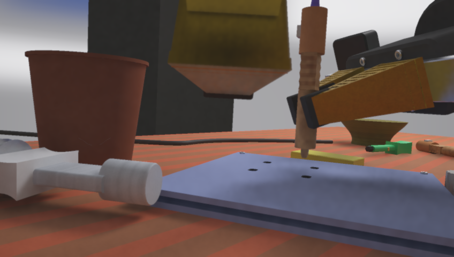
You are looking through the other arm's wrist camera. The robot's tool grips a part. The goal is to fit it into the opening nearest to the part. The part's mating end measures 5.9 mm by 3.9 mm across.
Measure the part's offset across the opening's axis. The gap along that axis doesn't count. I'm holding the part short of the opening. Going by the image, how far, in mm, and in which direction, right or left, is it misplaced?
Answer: 1.8 mm, left
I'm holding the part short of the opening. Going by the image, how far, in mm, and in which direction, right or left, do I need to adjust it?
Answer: 1.8 mm, right
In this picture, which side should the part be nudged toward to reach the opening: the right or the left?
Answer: It should be nudged toward the right.
